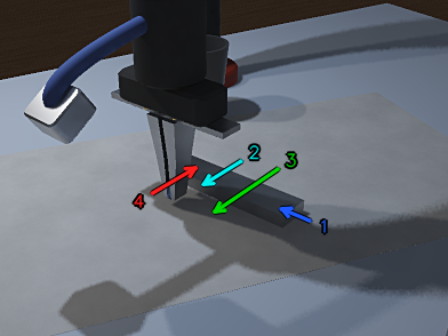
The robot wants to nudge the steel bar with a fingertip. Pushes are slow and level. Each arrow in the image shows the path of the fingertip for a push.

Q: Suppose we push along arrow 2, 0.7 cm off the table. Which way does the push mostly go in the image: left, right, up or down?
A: left

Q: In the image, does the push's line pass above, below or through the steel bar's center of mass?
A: Above it

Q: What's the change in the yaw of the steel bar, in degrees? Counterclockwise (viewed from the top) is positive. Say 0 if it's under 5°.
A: 27
